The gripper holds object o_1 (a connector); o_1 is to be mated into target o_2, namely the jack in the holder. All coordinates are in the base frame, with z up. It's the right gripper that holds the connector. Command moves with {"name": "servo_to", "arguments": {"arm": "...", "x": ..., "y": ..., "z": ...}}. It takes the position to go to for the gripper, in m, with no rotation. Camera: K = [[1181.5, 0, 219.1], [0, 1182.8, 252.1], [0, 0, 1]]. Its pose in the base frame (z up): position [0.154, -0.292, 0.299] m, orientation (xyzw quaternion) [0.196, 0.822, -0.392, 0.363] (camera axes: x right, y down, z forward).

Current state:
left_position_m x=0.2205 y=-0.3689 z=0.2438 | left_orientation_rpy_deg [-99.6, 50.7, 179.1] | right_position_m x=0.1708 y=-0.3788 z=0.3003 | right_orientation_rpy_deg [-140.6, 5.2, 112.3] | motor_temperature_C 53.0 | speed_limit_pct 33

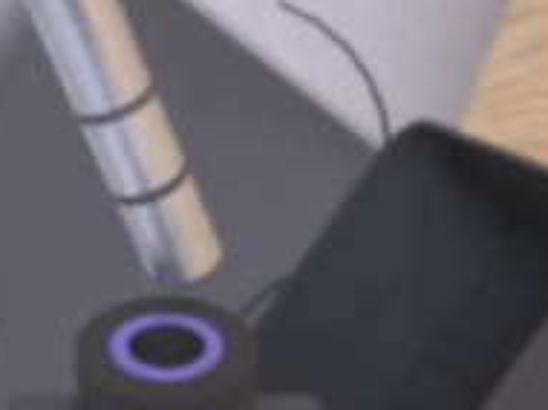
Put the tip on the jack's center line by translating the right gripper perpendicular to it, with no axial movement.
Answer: {"name": "servo_to", "arguments": {"arm": "right", "x": 0.1715, "y": -0.3738, "z": 0.3022}}
